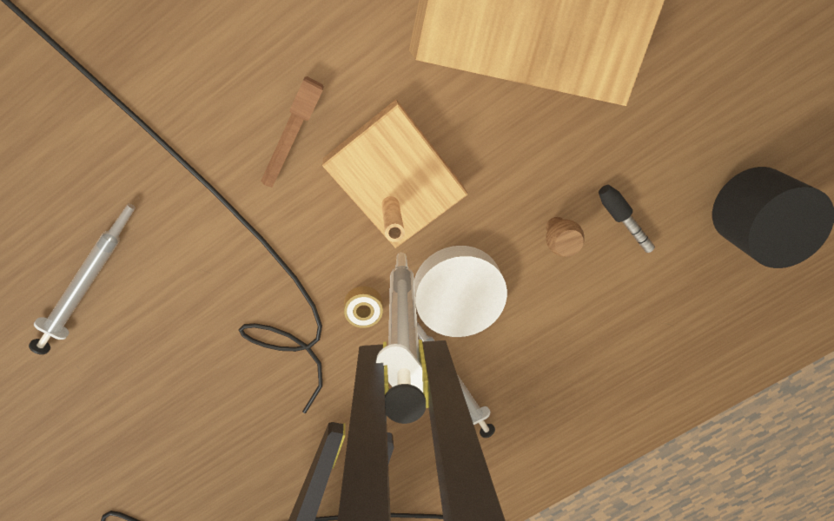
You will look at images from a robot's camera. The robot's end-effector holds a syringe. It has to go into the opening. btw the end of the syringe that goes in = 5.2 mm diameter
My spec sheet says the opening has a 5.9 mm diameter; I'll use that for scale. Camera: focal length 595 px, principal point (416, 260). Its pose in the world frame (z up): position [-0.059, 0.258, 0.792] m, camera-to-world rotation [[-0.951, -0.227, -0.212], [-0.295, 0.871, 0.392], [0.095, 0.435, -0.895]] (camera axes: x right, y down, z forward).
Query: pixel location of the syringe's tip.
(401, 256)
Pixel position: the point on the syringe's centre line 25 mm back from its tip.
(401, 279)
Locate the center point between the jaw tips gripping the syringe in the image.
(403, 352)
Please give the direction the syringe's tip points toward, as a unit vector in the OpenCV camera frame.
[-0.03, -0.35, 0.93]
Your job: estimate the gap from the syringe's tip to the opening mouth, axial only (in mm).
30.1
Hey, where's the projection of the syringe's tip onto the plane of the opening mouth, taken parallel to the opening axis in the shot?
(396, 229)
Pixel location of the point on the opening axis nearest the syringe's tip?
(399, 261)
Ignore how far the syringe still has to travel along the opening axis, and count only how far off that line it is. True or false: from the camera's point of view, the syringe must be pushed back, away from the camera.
True
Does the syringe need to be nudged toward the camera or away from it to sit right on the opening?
Away from it
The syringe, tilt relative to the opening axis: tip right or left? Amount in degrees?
3° right
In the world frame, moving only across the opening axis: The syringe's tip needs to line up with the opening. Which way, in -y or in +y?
+y
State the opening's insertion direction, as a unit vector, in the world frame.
[0.00, 0.00, -1.00]
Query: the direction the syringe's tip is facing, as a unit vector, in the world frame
[-0.09, 0.07, -0.99]
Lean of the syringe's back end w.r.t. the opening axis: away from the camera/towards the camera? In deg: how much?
6° towards
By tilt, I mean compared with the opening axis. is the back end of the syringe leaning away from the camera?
no
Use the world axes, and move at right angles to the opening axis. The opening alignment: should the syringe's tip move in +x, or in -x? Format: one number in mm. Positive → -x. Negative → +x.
-0.3
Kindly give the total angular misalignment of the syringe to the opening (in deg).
6
